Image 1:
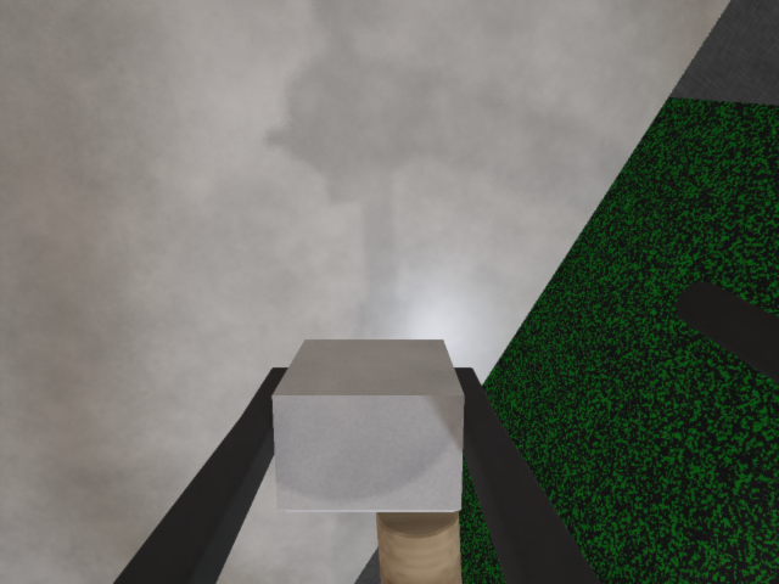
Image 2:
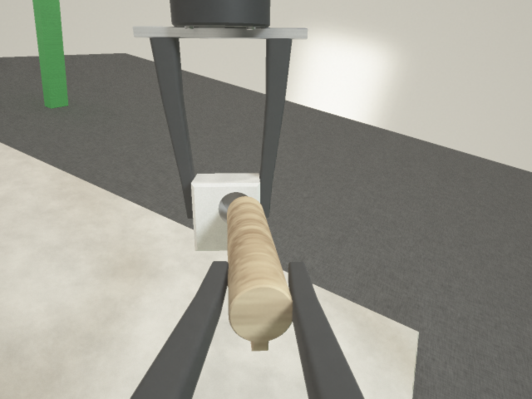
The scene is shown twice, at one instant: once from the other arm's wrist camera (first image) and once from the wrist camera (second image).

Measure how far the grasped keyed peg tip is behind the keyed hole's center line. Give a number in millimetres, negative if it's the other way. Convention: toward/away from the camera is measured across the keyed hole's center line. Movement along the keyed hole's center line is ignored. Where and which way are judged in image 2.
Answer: -0.6
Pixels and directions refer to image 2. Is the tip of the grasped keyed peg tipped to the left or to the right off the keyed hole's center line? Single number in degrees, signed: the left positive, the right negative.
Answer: 4
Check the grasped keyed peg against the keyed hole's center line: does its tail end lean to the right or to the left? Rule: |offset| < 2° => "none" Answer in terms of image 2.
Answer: Right
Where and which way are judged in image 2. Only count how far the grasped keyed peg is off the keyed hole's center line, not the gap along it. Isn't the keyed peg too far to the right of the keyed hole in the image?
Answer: Yes
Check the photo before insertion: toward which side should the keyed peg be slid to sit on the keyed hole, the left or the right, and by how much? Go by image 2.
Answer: The left, 5.9 mm
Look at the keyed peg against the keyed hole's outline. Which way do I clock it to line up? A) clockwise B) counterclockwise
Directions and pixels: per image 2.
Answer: B
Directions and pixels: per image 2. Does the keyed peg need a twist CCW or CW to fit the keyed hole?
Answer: It needs a 3° twist CCW.
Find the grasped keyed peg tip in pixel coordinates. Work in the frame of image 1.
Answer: [416, 509]
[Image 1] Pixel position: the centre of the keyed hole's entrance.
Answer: [395, 479]
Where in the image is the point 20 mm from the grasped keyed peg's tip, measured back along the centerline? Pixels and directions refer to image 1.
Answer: [420, 573]
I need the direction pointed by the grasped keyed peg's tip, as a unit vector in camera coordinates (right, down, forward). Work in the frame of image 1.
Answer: [-0.06, -0.98, -0.19]
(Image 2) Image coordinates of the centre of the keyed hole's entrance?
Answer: [236, 209]
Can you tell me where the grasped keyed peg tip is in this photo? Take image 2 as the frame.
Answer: [245, 213]
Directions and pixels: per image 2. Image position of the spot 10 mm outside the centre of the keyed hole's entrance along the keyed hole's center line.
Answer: [235, 214]
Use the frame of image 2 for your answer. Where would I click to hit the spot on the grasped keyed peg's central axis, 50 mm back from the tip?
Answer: [250, 246]
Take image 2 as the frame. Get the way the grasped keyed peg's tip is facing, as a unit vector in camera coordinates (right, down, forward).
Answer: [-0.11, -0.29, 0.95]
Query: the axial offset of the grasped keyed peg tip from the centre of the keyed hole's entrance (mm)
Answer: 9.0 mm
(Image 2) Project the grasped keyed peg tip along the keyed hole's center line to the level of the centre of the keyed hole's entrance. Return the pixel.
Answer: [245, 209]
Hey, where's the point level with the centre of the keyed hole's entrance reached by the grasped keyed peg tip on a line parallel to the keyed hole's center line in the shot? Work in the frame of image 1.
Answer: [417, 479]
